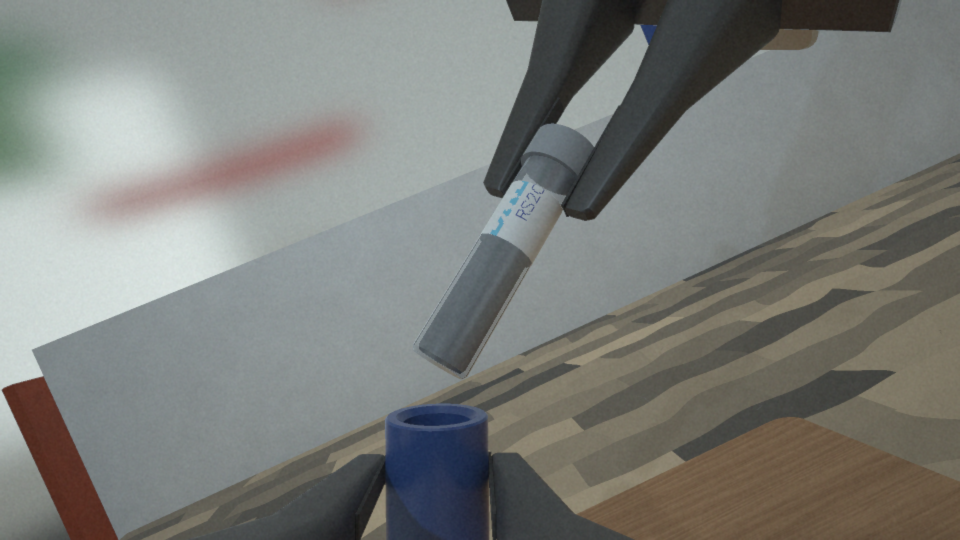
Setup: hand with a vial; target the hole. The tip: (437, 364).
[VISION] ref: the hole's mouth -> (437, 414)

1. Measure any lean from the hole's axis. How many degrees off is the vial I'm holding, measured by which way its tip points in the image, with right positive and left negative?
-32°

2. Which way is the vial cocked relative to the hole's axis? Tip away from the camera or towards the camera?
Towards
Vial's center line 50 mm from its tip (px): (550, 174)
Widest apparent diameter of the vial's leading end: 57 px
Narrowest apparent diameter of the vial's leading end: 4 px
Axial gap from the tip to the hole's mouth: 10.2 mm
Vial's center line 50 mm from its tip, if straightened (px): (435, 122)
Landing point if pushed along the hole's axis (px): (437, 415)
